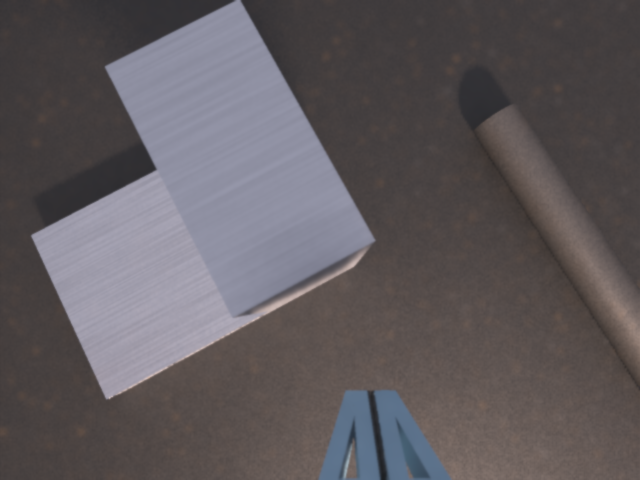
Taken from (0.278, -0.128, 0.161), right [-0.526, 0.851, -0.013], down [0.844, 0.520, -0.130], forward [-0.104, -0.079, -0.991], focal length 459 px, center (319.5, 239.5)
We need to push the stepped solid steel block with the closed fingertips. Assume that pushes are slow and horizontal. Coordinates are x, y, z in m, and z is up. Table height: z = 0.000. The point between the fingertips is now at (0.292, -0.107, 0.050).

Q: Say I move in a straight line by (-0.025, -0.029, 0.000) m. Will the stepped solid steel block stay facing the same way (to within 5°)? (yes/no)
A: no

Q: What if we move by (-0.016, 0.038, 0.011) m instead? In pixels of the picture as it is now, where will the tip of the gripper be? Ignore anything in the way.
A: (573, 442)
